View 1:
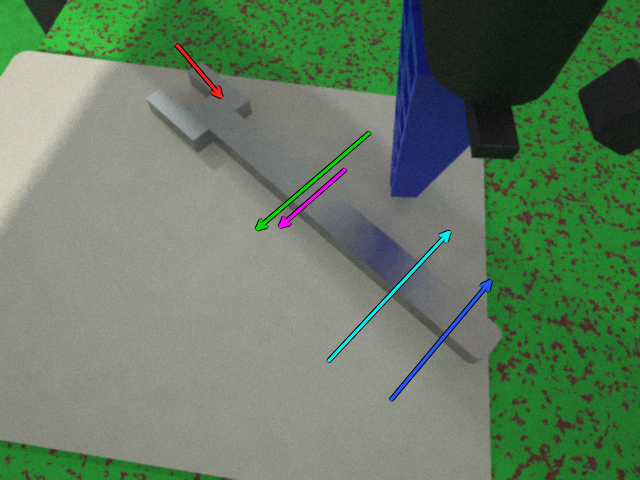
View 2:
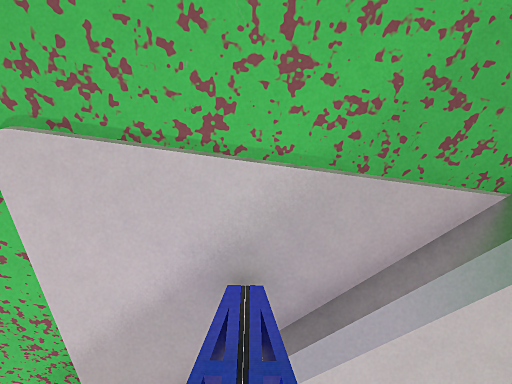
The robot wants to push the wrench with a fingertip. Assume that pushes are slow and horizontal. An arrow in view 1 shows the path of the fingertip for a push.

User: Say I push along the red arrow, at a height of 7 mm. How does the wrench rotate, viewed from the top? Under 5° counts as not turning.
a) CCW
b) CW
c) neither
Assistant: c
